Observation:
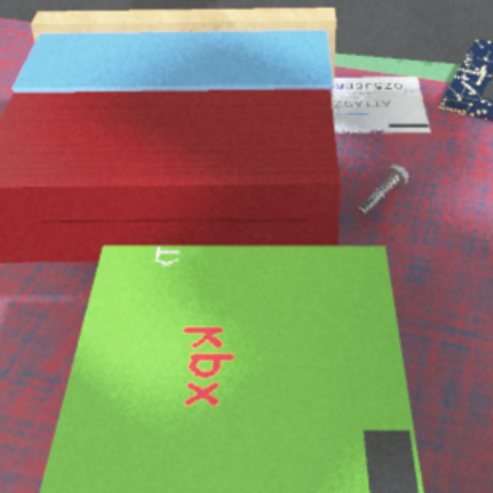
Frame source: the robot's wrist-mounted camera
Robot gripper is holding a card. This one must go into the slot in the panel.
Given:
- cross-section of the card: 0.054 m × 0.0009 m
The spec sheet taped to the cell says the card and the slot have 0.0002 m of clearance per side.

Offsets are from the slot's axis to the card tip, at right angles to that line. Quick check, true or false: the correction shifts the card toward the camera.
False

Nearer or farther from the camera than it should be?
nearer

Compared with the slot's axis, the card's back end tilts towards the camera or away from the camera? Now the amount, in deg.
0°

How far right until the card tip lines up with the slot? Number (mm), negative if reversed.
-14.3

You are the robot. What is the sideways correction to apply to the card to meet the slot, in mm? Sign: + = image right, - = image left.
-14.3 mm

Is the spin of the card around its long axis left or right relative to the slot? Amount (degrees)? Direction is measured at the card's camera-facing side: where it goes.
right, 1°

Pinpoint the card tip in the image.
[244, 247]

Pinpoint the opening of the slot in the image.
[174, 221]

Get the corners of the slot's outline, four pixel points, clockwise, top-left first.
[46, 220], [302, 217], [302, 222], [47, 225]

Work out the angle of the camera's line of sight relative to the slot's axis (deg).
42°

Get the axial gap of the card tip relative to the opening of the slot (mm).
10.1 mm

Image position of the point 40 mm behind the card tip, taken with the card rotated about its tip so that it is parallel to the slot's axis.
[234, 430]

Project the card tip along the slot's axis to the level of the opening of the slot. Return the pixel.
[246, 213]
